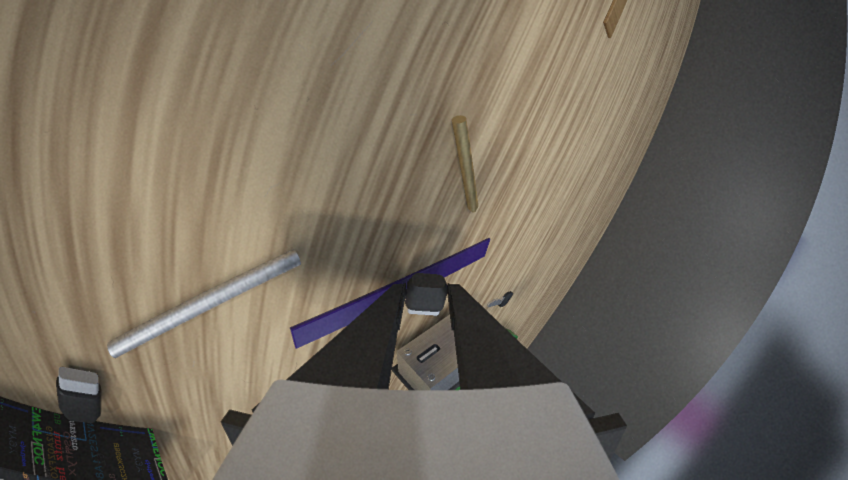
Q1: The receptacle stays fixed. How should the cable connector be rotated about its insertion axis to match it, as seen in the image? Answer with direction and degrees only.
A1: counterclockwise 41 degrees
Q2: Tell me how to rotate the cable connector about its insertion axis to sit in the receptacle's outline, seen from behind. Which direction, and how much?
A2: Counterclockwise, 41 degrees
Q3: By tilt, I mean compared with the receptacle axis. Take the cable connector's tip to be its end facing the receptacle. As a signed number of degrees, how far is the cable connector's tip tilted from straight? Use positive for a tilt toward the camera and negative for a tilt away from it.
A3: -3°
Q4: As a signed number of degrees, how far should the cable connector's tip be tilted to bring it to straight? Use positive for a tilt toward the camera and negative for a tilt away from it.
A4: +3°
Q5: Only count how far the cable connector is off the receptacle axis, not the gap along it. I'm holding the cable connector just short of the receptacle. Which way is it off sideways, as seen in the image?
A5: Left.
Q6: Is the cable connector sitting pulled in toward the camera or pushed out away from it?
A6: Pushed out away from the camera, 2.6 mm.
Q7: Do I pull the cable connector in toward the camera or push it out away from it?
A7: Pull it in toward the camera, 2.6 mm.
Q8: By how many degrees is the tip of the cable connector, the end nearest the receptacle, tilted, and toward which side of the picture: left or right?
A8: 4° to the left
